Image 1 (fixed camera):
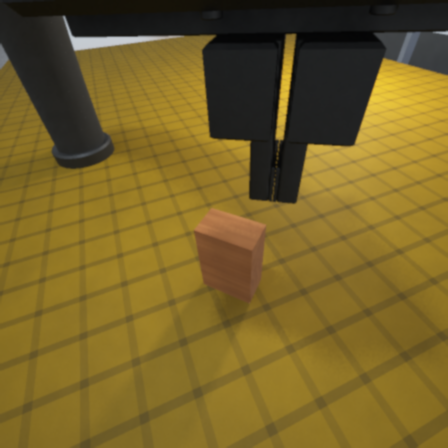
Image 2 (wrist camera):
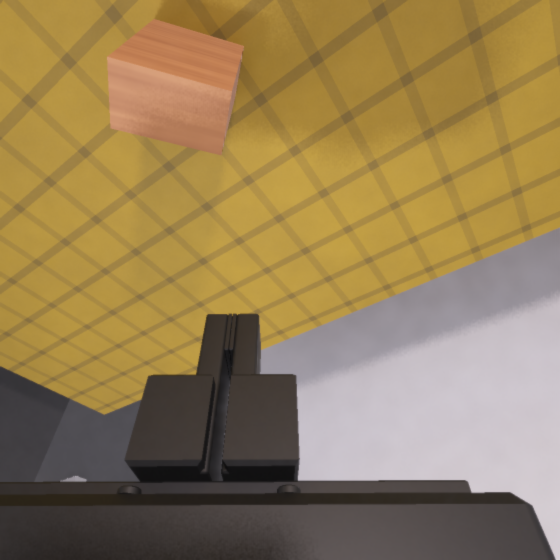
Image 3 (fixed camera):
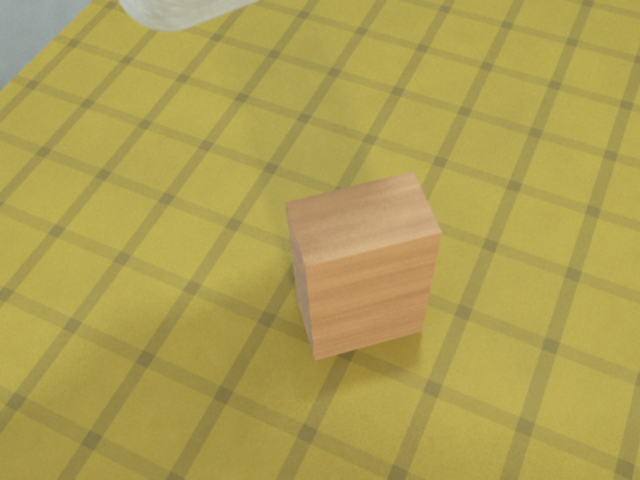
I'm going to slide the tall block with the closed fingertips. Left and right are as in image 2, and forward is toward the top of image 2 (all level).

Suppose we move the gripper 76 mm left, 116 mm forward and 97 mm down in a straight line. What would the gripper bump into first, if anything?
Nothing
